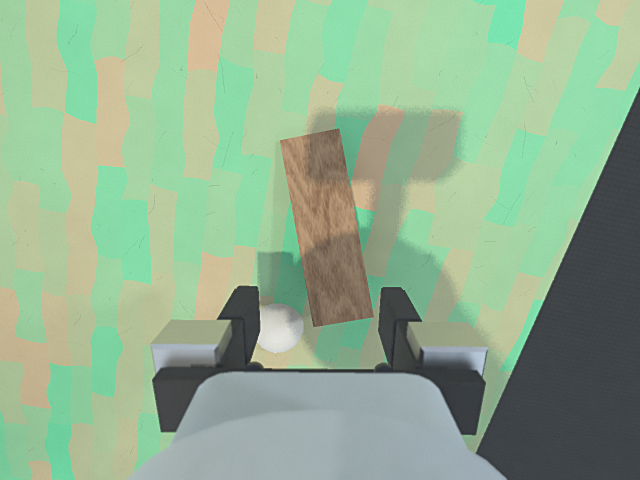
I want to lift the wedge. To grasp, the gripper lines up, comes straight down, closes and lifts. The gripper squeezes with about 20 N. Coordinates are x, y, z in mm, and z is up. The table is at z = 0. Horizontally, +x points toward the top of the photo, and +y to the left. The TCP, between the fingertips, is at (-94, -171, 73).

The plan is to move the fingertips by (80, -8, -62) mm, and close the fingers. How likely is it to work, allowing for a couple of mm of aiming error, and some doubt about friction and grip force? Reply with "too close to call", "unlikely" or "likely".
unlikely

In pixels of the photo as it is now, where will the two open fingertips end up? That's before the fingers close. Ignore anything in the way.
(286, 123) and (381, 124)
